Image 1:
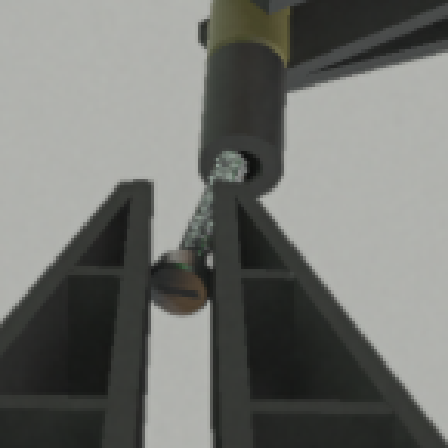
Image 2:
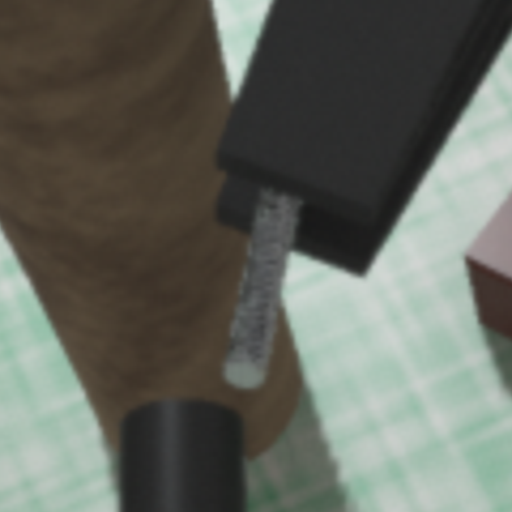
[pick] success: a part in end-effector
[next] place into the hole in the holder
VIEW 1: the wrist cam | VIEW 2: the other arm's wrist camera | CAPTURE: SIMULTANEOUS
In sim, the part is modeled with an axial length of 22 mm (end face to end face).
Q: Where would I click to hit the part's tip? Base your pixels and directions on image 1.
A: [231, 164]

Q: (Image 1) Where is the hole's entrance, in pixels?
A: [240, 167]

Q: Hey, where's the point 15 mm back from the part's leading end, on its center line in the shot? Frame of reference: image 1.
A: [195, 249]

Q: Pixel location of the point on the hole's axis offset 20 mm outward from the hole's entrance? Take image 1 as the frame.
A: [232, 314]

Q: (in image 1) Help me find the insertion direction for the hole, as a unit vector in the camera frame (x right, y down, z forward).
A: [0.04, -0.57, 0.82]

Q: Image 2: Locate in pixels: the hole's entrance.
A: [182, 427]

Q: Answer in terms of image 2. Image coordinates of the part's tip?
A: [243, 375]

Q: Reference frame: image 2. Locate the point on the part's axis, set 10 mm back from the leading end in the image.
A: [266, 267]

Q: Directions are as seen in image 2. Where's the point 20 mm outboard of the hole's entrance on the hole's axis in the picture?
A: [180, 178]

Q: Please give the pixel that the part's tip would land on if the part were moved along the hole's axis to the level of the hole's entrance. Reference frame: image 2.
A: [244, 432]

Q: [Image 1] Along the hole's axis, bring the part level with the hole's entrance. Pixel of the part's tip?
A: [233, 134]

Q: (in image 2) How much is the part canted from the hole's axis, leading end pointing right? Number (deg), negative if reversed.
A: -10

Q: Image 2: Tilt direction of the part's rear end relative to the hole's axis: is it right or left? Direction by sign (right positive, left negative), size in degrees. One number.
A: 10

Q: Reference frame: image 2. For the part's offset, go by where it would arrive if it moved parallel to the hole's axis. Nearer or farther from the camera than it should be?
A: farther

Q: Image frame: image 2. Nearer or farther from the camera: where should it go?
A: nearer

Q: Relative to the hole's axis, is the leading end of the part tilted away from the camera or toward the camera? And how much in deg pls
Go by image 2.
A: 11° toward

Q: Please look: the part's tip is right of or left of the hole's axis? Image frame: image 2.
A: right

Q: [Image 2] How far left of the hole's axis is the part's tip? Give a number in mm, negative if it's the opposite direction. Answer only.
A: -4

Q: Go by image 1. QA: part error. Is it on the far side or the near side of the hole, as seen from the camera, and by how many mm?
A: Near side, 4 mm

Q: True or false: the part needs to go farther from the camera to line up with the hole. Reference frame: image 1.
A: True
